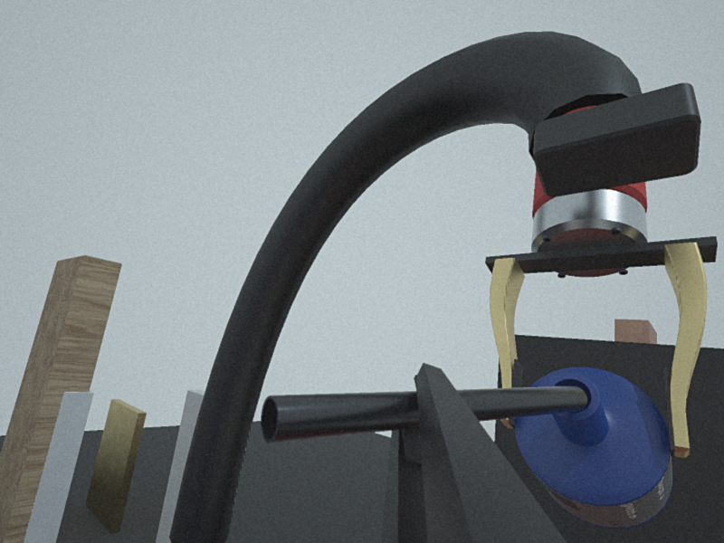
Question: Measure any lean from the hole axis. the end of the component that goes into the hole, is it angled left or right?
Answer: right
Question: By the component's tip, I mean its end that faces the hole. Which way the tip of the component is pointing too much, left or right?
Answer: It points too much to the right.
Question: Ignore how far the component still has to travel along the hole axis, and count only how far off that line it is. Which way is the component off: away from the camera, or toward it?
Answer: toward
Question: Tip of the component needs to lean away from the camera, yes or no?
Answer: No
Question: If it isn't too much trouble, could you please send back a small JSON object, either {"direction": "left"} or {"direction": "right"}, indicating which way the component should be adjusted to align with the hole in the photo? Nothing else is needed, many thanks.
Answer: {"direction": "left"}
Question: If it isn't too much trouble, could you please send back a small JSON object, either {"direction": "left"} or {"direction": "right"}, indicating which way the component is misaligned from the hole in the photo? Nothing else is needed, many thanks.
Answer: {"direction": "right"}
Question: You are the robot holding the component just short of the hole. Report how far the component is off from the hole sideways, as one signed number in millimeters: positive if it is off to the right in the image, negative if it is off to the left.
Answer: +1.0 mm
